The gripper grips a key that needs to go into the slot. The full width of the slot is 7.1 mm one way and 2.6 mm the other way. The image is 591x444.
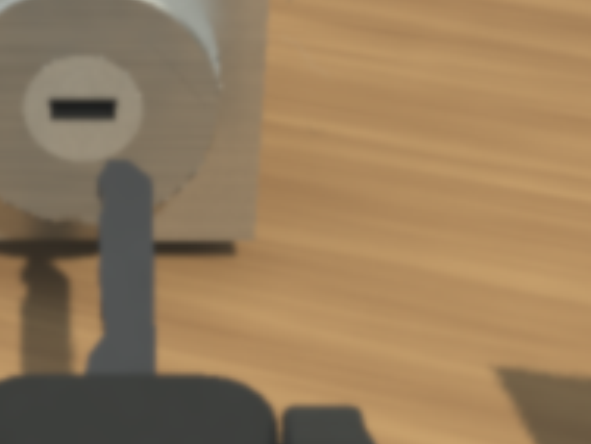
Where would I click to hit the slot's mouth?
(82, 109)
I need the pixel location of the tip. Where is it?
(118, 168)
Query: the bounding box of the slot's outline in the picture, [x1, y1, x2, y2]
[49, 98, 116, 120]
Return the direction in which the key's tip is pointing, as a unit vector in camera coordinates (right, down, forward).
[0.03, -0.70, 0.71]
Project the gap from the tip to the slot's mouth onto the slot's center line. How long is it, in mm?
16.2 mm
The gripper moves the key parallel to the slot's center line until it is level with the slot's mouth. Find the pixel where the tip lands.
(119, 89)
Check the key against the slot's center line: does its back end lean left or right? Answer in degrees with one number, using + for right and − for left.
+1
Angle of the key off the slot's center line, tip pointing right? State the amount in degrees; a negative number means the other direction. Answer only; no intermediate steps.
-1
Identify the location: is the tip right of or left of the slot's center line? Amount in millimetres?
3.8 mm right
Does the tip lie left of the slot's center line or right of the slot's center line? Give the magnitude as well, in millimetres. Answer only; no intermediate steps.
3.8 mm right
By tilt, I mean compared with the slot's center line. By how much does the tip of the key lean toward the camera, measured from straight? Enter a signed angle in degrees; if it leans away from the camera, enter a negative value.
7°
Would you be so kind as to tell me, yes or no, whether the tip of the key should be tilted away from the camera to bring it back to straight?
Yes
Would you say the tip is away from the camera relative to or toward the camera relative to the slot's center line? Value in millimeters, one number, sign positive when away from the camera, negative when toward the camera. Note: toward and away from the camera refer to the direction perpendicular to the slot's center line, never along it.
-2.5
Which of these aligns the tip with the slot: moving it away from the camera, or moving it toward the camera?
away
